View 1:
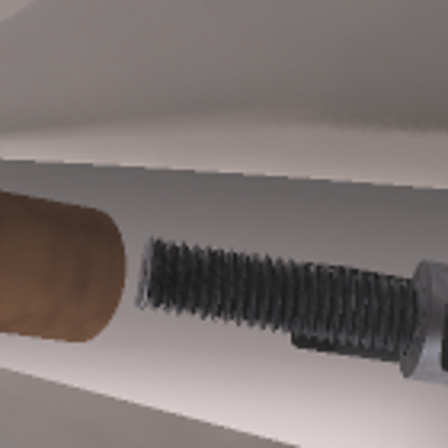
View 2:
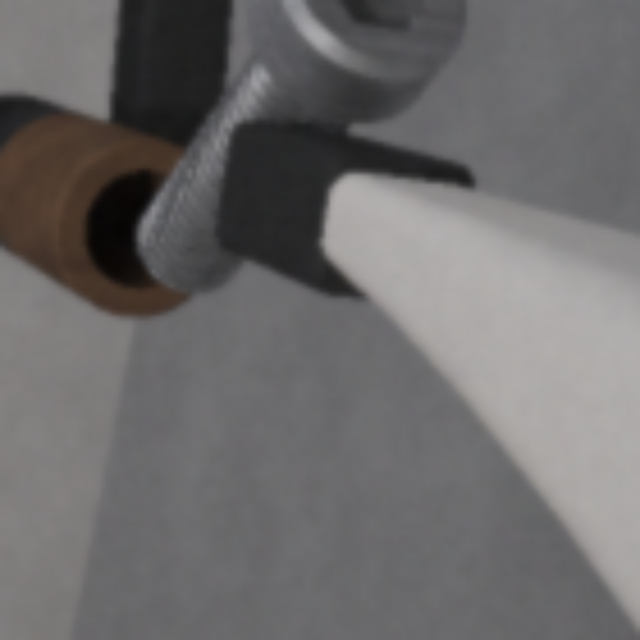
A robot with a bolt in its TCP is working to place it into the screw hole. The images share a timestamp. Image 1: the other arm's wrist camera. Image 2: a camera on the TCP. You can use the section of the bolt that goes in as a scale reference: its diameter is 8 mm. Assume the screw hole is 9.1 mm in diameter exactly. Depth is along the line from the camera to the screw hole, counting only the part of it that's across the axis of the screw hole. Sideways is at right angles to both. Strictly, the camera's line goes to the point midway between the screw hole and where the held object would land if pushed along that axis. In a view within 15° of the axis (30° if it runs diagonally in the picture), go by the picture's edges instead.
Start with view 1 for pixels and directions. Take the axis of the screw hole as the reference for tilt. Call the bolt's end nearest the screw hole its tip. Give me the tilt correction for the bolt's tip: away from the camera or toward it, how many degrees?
Toward the camera, 34.5°
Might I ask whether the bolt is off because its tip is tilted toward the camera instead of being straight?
No
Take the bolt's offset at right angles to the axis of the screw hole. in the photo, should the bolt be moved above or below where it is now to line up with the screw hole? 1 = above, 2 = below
2
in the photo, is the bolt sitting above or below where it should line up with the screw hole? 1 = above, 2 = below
1
